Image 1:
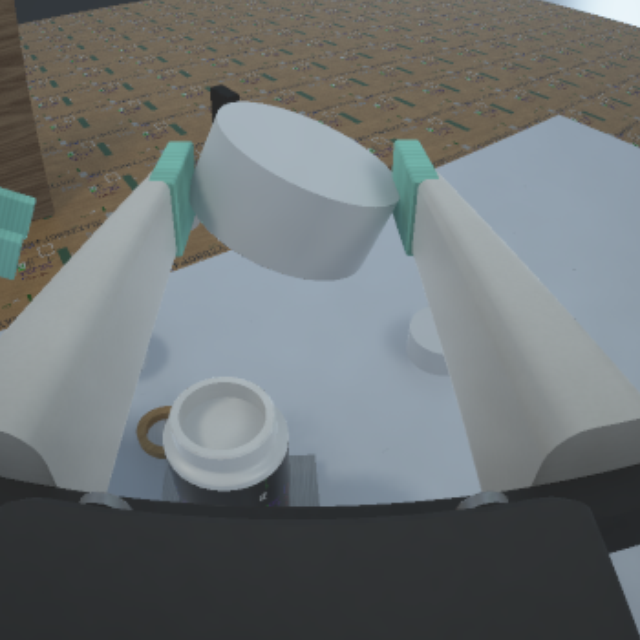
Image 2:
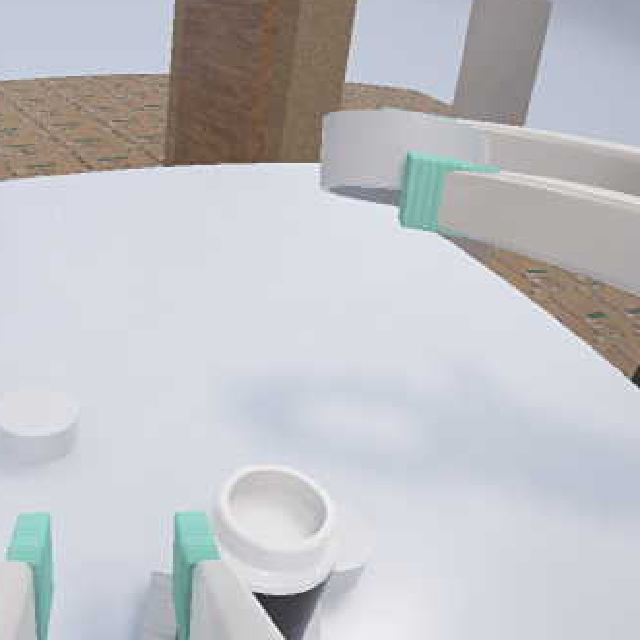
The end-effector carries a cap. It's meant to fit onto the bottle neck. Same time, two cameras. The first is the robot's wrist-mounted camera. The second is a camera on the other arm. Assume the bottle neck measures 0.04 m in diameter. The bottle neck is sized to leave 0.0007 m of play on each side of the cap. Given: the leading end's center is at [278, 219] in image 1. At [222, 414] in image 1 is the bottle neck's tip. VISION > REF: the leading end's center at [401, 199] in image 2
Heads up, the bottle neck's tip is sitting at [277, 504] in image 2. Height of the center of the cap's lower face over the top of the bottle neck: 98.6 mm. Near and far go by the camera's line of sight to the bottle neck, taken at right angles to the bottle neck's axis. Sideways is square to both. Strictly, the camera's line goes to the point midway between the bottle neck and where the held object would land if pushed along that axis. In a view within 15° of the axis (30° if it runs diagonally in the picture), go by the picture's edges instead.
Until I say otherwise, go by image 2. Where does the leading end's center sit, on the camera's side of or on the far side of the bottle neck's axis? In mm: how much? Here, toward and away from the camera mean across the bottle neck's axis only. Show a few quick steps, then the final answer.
Image 2: leading end at [401, 199], bottle neck at [277, 504]
Image 1: leading end at [278, 219], bottle neck at [222, 414]
Let g be the gap along the axis, d the offset away from image 2's camera, and s the offset to the right in image 2
s ≈ 11.9 mm
In image 2 it looks 89.3 mm out along the axis: 0.73 g + 0.68 d - 0.02 s = 89.3
In image 1 it looks 19.4 mm across the axis (right is positive): 0.93 d - 0.36 s = 19.4
Solving: g = 98.9 mm, d = 25.5 mm
Final answer: 25.5 mm to the far side

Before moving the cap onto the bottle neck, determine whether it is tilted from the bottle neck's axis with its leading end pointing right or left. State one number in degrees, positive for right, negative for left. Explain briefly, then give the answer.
Leading end at [401, 199]
10 mm back along its center line: [404, 163]
If it were straight, that would be at [409, 165]
The difference has a component of 5.3 px left
At about 3.71 px/mm, that's 5.3 / 3.71 = 1.4 mm
Its back end leans asin(1.4 / 10) = 8° that way, so its leading end points right
Final answer: +8

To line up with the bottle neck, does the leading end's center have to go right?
no

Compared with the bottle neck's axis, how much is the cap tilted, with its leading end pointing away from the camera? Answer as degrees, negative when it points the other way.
-23
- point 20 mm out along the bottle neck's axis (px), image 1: [217, 380]
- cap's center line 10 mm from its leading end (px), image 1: [294, 185]
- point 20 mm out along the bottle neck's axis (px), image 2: [291, 457]
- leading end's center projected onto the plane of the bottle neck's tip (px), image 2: [326, 467]
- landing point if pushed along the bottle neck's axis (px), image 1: [284, 450]
